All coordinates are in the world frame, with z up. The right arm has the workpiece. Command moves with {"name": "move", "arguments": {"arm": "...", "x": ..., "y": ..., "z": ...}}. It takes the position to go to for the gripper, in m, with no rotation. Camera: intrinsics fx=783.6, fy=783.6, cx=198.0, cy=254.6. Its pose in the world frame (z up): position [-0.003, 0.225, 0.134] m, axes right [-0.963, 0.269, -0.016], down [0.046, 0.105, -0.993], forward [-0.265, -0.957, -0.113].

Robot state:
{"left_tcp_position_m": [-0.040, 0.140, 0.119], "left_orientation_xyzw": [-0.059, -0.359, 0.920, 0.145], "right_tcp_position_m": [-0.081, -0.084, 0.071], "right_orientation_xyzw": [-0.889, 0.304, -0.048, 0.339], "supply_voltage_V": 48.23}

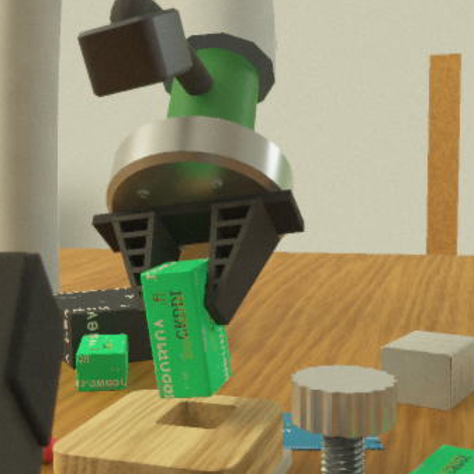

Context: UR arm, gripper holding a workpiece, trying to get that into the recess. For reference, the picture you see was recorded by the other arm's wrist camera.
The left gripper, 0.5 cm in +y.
{"name": "move", "arguments": {"arm": "left", "x": -0.040, "y": 0.145, "z": 0.119}}

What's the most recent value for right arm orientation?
[-0.889, 0.304, -0.048, 0.339]
